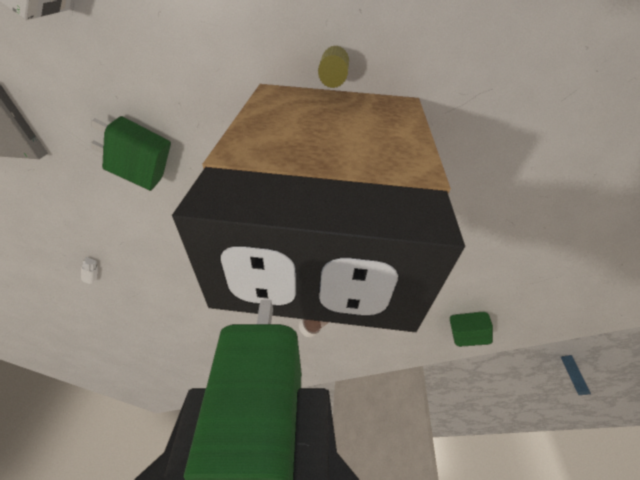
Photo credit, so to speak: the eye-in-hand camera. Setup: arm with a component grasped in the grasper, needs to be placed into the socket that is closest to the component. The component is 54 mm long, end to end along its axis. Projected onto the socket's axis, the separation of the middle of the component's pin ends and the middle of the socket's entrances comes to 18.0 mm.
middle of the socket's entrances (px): [259, 279]
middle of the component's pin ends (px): [270, 318]
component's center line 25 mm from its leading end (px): [262, 382]
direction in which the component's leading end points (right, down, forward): [0.00, -0.71, 0.70]
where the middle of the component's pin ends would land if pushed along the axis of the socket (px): [279, 282]
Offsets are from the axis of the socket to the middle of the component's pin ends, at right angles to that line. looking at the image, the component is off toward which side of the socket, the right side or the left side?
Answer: the right side
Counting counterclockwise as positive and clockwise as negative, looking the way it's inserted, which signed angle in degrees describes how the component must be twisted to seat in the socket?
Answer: -2.8°
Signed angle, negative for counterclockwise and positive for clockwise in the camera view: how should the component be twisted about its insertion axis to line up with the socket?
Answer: 2.8°
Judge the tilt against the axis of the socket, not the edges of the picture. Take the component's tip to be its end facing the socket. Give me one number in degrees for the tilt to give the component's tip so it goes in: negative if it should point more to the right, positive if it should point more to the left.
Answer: -5.7°
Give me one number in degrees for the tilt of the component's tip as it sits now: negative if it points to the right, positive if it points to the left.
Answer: +5.7°
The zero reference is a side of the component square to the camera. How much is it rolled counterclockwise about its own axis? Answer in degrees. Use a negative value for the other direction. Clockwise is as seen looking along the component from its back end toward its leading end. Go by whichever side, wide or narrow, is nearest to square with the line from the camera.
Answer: +10.4
